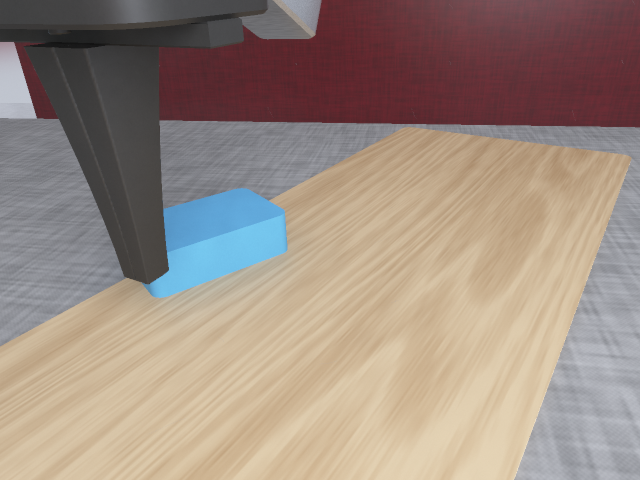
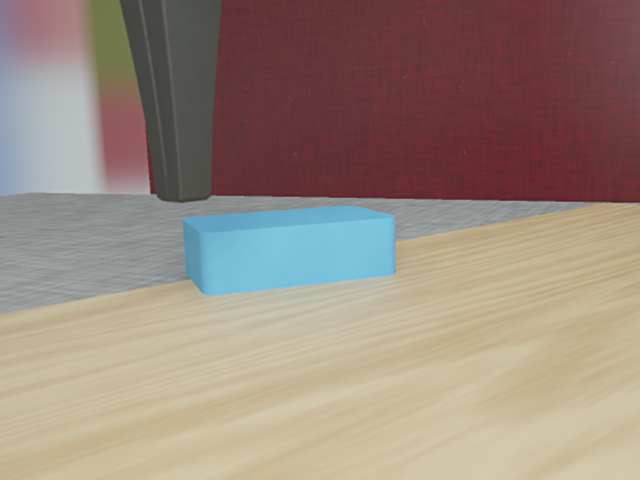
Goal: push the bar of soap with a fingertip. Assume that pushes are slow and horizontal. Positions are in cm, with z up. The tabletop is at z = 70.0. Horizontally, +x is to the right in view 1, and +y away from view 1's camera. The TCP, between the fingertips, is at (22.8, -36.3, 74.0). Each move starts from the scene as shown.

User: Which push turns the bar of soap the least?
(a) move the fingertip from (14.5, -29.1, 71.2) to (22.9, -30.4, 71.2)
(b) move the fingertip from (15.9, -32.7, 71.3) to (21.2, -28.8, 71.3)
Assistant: (b)

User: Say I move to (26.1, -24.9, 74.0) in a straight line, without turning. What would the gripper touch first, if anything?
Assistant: Nothing

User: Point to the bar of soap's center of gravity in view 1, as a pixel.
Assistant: (205, 236)

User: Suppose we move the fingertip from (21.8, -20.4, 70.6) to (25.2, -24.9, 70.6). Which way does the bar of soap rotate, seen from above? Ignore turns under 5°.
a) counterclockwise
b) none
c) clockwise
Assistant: c

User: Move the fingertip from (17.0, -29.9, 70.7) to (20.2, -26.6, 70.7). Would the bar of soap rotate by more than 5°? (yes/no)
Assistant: yes

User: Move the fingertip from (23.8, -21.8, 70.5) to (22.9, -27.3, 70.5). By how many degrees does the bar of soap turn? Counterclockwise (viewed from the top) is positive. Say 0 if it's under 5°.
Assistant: -21

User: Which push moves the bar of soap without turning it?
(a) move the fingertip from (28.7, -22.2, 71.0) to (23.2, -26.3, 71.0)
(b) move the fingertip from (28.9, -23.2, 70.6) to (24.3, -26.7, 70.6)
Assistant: (b)

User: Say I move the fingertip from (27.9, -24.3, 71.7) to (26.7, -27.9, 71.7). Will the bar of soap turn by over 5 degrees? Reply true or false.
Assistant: true

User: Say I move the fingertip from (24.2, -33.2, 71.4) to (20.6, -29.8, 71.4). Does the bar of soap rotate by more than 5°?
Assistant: Yes.

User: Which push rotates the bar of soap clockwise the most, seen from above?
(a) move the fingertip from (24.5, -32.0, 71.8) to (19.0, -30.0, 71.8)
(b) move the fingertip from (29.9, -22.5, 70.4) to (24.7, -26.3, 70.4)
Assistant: (a)
